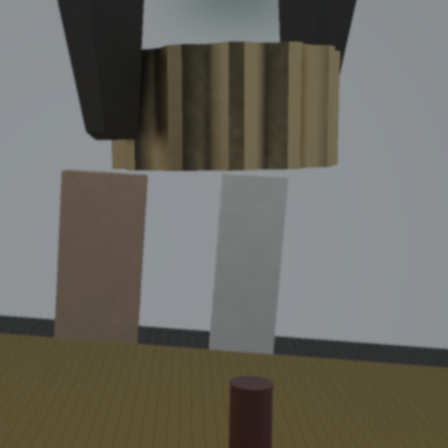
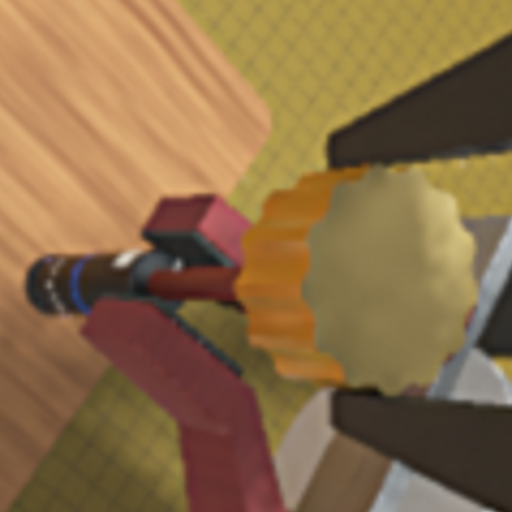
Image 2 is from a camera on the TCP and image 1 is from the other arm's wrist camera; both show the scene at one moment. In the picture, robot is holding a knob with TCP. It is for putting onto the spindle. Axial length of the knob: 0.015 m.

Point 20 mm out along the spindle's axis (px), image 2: (323, 283)
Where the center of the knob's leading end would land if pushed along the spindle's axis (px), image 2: (214, 280)
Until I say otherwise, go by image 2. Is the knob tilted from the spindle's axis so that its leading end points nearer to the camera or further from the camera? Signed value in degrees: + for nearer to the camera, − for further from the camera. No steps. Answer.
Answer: -1
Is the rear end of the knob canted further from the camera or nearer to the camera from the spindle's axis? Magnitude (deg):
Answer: Nearer, 1°
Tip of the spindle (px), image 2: (248, 283)
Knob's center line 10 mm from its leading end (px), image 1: (222, 92)
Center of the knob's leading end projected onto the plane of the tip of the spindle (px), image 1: (220, 369)
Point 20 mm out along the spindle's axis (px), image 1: (254, 236)
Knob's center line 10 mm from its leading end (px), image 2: (370, 279)
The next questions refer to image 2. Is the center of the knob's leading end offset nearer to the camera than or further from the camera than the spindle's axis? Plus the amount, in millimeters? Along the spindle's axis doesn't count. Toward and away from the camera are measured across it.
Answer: Nearer, 6.9 mm
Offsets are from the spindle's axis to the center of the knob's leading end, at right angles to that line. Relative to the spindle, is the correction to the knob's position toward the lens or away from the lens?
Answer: Away from the lens
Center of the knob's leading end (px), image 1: (222, 166)
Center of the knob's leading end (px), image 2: (325, 279)
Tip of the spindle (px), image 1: (251, 382)
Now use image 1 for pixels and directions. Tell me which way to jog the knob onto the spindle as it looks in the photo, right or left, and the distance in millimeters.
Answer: Right, 4.4 millimeters
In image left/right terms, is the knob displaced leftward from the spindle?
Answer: Yes
